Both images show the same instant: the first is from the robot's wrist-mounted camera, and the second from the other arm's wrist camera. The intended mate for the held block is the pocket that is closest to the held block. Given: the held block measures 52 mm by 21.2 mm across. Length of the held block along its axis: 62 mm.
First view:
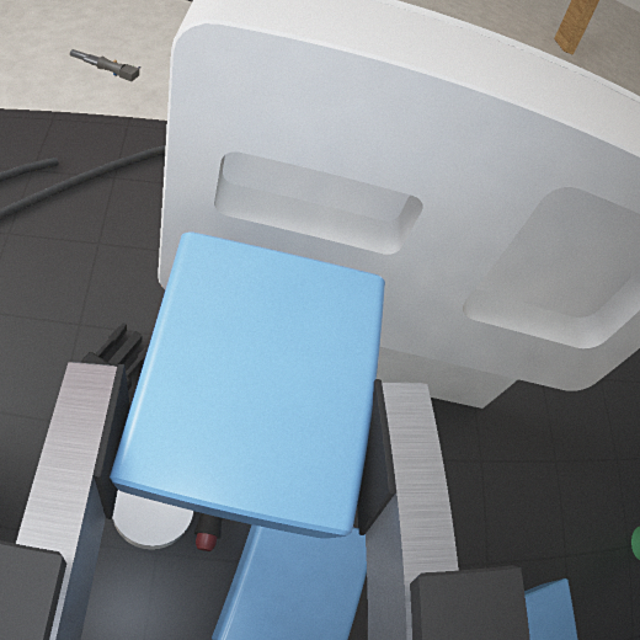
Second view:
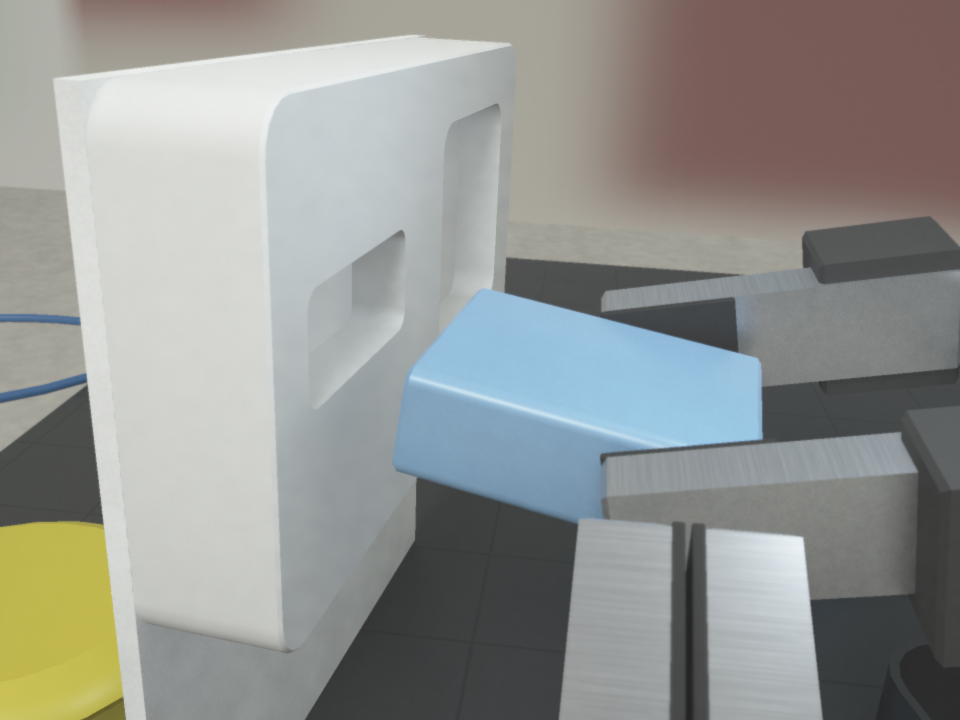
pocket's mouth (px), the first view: (316, 205)
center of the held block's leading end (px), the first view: (279, 272)
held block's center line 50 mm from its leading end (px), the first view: (239, 464)
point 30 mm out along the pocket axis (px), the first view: (307, 295)
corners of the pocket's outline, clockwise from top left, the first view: (222, 148), (427, 200), (395, 257), (212, 212)
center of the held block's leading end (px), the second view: (439, 369)
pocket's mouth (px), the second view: (362, 311)
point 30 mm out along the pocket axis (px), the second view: (503, 329)
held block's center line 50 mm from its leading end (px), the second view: (685, 437)
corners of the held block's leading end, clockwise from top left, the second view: (479, 288), (465, 367), (390, 468), (405, 373)
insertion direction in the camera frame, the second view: [-0.97, -0.13, 0.22]
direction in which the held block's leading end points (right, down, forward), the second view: [-0.95, -0.26, 0.17]
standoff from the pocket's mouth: 19 mm
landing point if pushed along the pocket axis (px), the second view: (351, 357)
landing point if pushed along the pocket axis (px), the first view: (287, 219)
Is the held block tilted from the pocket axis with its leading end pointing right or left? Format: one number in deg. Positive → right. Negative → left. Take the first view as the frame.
1
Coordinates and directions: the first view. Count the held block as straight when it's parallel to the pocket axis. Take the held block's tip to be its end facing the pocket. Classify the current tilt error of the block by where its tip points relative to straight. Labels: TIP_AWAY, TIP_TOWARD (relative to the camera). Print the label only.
TIP_TOWARD
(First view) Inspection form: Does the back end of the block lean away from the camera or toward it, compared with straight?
The back end leans 8° away from the camera.
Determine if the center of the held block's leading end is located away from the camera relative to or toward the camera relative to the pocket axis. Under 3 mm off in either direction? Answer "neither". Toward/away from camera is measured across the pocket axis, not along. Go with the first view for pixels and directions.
away
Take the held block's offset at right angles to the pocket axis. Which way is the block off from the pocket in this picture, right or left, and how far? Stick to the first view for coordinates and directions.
Left, 8 mm
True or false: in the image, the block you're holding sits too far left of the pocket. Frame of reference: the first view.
True
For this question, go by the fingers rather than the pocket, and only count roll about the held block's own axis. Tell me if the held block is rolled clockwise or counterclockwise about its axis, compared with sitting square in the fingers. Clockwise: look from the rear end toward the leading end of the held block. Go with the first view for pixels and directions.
clockwise
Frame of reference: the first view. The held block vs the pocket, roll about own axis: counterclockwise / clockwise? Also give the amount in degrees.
counterclockwise, 1°
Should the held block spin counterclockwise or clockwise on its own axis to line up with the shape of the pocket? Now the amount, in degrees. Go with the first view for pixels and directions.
clockwise, 1°
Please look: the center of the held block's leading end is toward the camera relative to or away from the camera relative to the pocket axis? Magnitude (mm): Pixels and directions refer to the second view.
toward, 3 mm
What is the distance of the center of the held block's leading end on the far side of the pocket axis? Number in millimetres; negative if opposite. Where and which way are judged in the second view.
-3
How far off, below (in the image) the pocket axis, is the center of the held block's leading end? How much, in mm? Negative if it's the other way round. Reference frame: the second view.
10
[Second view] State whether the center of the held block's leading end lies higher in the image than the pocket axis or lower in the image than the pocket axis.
lower
